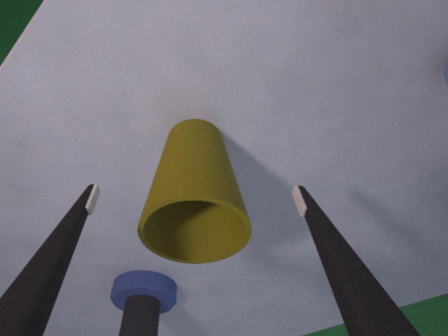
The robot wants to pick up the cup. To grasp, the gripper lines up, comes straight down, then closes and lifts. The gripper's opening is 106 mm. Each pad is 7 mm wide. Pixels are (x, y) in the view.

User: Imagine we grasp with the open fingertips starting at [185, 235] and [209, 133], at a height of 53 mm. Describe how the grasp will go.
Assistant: It's held firmly, and lifts cleanly.
